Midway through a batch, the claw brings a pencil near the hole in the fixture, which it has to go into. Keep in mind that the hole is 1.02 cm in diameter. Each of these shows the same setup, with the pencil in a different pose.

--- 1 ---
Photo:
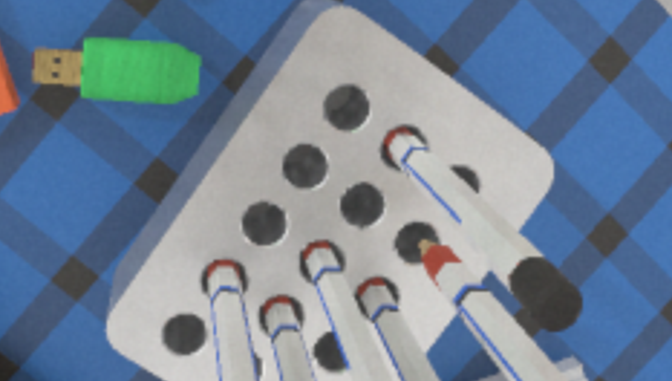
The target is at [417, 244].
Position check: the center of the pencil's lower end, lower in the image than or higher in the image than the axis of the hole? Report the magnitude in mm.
Higher, 3.5 mm
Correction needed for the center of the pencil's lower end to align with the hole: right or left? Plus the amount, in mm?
Right, 1.4 mm
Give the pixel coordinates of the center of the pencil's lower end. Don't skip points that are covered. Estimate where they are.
[420, 239]

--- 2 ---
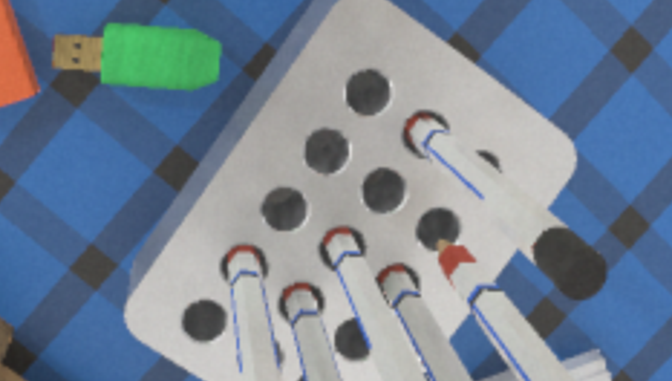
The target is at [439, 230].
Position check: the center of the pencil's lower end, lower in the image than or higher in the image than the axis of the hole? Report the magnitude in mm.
Lower, 0.3 mm
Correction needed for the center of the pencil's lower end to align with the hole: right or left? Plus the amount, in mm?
Right, 1.7 mm
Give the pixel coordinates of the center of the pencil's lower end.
[437, 239]

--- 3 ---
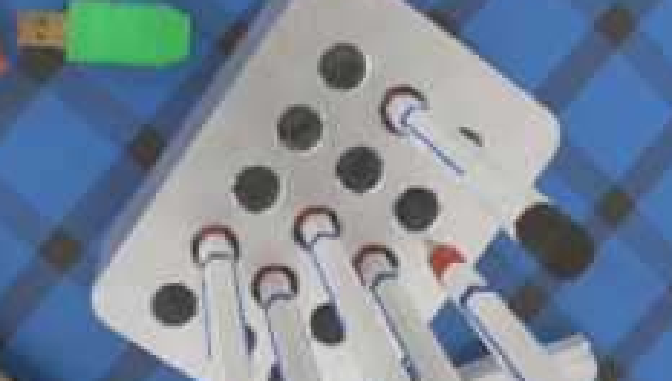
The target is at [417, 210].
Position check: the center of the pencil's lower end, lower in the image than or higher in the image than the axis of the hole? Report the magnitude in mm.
Lower, 6.7 mm
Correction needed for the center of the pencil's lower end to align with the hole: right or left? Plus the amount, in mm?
Left, 2.5 mm
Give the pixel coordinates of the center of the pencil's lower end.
[426, 239]

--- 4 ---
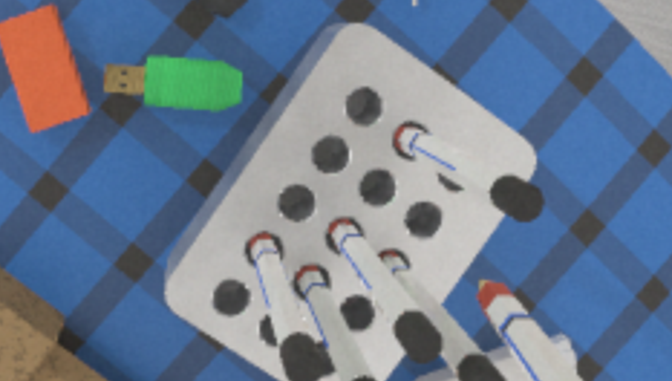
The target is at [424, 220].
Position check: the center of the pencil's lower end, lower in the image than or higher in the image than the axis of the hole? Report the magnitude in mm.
Lower, 2.8 mm
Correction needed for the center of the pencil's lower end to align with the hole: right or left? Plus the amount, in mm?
Left, 0.4 mm
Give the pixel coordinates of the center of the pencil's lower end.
[480, 280]

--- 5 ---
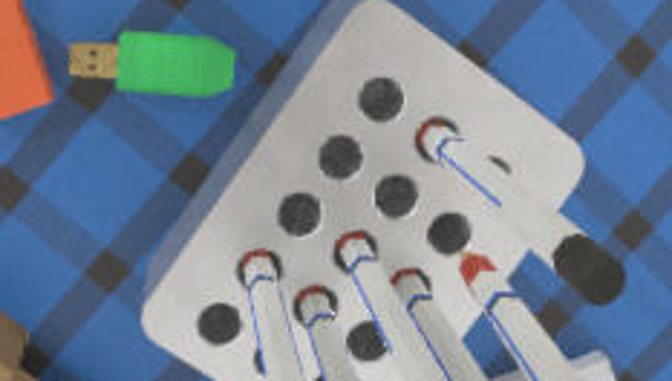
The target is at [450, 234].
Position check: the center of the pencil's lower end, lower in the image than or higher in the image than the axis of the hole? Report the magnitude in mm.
Lower, 0.4 mm
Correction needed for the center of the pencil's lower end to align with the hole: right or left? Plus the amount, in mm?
0.0 mm
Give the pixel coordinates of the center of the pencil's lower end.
[461, 249]

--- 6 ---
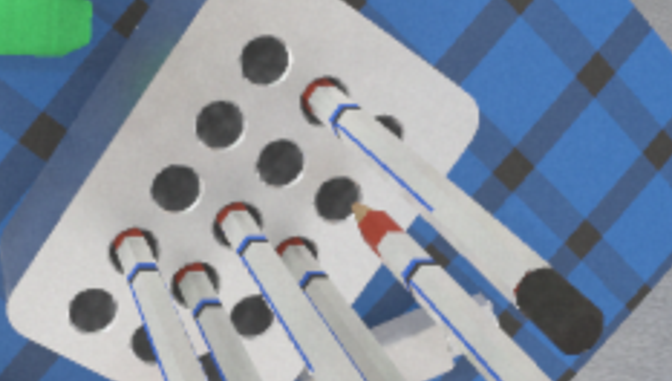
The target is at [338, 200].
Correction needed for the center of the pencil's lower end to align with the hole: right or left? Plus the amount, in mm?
Left, 2.7 mm
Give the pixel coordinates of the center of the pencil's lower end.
[350, 201]

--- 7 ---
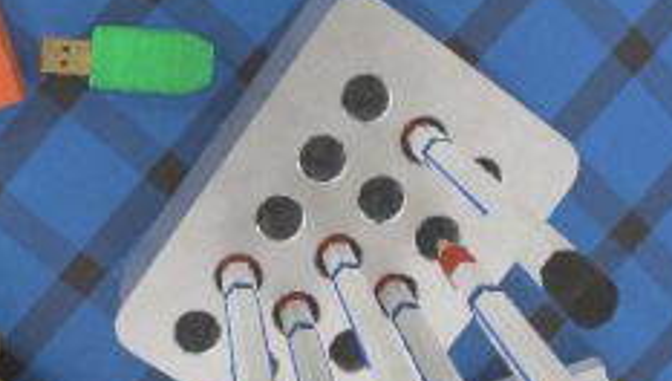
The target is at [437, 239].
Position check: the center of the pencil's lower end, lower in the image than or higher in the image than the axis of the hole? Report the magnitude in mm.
0.0 mm
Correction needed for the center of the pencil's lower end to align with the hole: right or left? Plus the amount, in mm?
0.0 mm
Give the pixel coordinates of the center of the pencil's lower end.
[437, 239]
